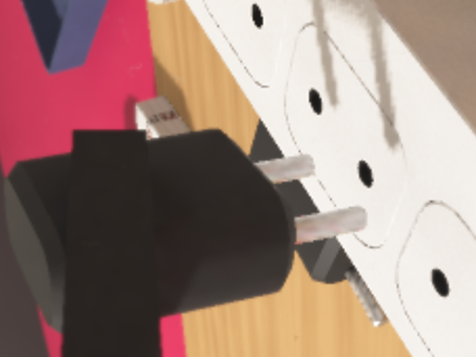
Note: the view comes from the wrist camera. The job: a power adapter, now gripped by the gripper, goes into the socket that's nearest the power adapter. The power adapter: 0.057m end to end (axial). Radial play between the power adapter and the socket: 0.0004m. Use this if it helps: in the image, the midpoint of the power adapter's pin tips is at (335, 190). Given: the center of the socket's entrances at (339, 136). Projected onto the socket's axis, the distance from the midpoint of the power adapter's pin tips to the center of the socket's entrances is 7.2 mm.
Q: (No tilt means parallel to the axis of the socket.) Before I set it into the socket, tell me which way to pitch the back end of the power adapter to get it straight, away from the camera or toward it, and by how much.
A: Away from the camera by 2°

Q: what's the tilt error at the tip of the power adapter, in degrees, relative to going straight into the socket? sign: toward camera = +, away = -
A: -2°

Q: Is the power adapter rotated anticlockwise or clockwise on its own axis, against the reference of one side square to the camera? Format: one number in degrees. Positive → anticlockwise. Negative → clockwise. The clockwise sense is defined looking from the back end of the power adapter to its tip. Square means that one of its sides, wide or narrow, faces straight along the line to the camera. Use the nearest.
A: -35

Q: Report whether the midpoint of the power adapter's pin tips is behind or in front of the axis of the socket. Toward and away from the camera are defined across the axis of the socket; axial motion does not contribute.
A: in front

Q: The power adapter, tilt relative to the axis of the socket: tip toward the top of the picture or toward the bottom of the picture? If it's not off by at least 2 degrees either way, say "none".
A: down

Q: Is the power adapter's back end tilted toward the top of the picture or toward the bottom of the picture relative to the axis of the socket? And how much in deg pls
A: up, 7 degrees

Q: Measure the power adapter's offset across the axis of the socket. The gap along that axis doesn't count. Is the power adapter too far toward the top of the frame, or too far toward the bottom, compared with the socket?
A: Too far toward the bottom

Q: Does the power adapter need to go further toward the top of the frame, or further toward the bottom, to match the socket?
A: Further toward the top

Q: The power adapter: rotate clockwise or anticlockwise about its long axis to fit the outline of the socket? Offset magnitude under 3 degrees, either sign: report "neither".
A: clockwise

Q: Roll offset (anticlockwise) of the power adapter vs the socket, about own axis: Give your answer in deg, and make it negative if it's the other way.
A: 20
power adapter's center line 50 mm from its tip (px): (66, 241)
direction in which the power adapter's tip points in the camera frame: [0.95, -0.19, 0.25]
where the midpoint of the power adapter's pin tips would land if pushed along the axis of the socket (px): (370, 178)
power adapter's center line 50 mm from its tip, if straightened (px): (72, 275)
